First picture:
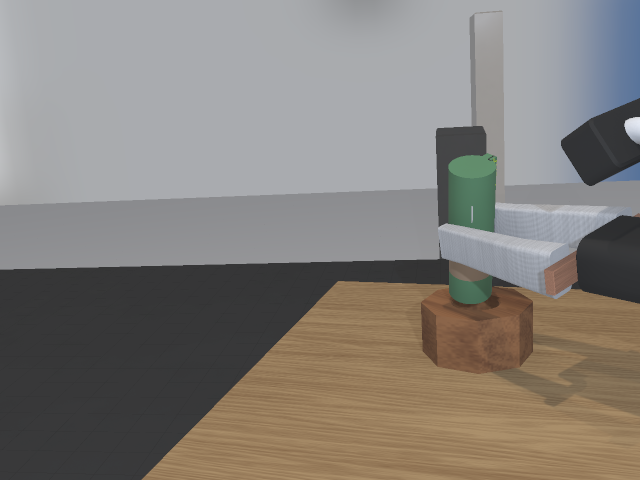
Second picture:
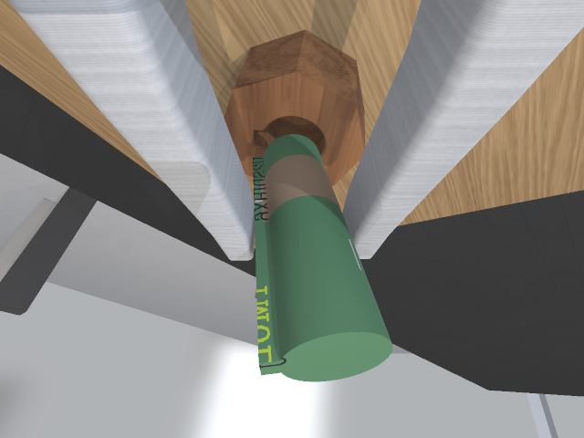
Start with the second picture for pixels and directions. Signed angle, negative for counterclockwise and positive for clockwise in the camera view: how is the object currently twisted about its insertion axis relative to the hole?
-4°

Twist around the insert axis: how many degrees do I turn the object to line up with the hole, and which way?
4°, clockwise

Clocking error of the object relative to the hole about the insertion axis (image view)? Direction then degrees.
CCW 4 deg

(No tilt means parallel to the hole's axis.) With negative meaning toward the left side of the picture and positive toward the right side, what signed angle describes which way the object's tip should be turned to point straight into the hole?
+12°

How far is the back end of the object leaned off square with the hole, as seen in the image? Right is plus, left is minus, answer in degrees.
12°

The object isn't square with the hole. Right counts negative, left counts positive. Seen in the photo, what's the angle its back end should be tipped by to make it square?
12°

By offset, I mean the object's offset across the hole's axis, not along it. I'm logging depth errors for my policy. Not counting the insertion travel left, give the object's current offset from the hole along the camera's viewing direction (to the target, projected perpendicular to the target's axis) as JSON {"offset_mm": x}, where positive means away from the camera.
{"offset_mm": 4.7}

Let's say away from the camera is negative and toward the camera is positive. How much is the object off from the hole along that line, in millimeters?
-4.7 mm

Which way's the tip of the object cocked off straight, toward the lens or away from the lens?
Away

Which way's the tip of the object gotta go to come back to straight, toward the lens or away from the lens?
Toward
